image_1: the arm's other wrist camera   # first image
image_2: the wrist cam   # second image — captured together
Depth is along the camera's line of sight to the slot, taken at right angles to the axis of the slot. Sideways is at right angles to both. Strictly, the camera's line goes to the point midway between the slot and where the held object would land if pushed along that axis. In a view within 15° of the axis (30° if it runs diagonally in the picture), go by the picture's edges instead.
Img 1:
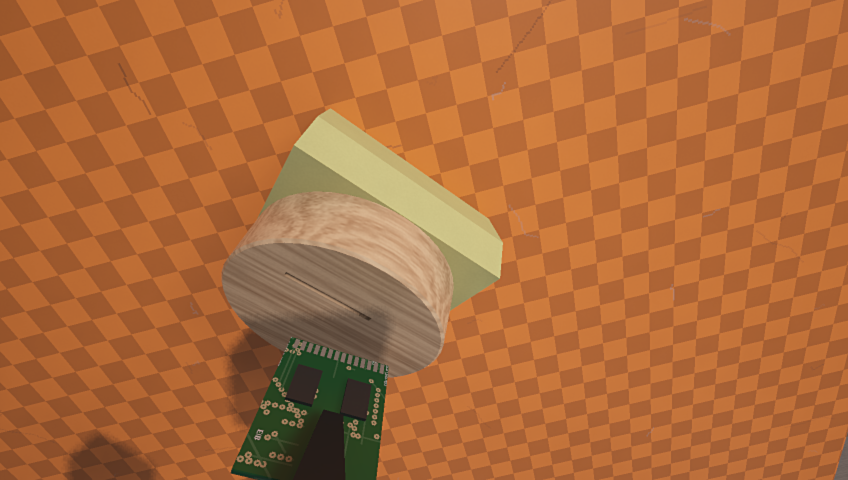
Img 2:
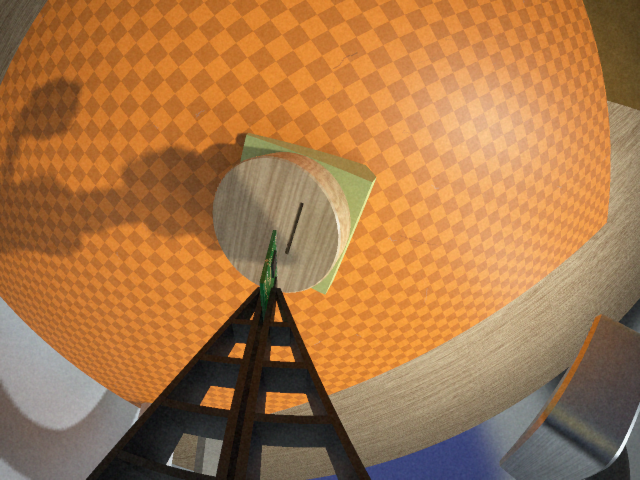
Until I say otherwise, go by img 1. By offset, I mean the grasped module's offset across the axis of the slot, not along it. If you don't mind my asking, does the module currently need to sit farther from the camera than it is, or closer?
closer
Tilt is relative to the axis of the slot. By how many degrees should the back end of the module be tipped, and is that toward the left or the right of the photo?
4°, toward the left.
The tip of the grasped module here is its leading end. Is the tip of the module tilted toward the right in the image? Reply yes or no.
no
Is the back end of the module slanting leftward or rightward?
It slants rightward.
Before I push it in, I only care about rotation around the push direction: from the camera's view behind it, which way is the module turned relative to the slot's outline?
Counterclockwise
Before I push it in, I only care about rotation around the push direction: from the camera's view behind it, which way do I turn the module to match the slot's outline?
Clockwise
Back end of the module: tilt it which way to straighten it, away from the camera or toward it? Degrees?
Away from the camera, 21°
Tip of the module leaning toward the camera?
No
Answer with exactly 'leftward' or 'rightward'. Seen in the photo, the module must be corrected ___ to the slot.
leftward
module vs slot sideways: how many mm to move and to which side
9.9 mm, left
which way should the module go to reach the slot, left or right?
left
